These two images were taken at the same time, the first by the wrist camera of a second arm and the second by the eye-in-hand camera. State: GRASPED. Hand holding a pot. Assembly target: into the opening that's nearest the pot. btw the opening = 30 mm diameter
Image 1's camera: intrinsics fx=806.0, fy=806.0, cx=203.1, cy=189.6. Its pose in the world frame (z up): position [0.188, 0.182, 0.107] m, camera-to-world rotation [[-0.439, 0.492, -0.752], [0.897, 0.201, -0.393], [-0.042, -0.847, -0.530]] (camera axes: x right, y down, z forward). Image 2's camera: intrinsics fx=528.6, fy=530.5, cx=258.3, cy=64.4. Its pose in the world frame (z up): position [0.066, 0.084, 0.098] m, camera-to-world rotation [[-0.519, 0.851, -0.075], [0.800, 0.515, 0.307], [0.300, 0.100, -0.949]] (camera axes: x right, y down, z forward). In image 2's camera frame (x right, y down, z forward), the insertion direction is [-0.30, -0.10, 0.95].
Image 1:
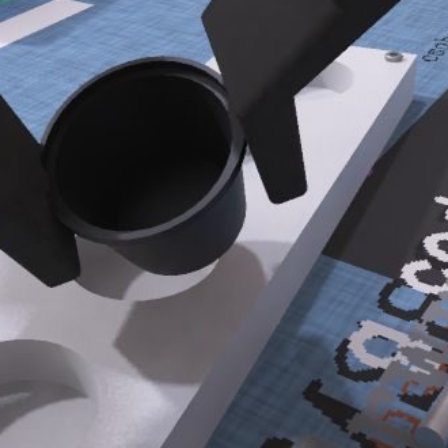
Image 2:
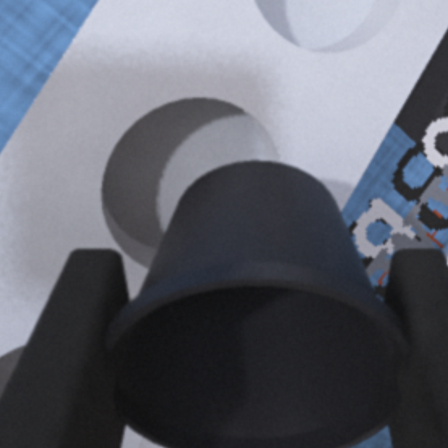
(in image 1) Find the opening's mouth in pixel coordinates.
[143, 250]
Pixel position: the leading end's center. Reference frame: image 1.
[179, 213]
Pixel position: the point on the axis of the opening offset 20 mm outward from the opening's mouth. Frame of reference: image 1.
[134, 161]
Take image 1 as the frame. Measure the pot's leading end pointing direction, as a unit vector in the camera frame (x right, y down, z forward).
[0.26, 0.51, 0.82]
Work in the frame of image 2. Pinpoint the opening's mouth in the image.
[196, 188]
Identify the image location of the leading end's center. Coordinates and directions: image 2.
[257, 225]
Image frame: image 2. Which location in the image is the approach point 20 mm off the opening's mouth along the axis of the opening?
[225, 238]
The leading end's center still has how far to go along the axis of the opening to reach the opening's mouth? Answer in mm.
10 mm
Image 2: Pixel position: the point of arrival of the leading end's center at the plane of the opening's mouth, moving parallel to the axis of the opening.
[239, 202]
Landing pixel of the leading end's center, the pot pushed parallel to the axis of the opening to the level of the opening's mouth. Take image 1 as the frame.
[182, 256]
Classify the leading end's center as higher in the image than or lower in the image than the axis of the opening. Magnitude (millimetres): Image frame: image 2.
lower, 3 mm
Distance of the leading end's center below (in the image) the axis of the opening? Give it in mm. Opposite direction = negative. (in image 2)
3
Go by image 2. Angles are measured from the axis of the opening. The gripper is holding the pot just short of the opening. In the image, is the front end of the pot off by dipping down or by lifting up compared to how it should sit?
up
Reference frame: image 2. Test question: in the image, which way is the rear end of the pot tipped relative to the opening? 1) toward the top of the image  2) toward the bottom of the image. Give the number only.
2
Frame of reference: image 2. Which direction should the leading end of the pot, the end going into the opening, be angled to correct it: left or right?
left
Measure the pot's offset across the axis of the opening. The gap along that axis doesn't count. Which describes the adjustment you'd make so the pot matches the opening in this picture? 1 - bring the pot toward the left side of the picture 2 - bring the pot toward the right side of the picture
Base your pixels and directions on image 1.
1
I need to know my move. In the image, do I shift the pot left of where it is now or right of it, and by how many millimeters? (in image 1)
Left of it, 7 mm
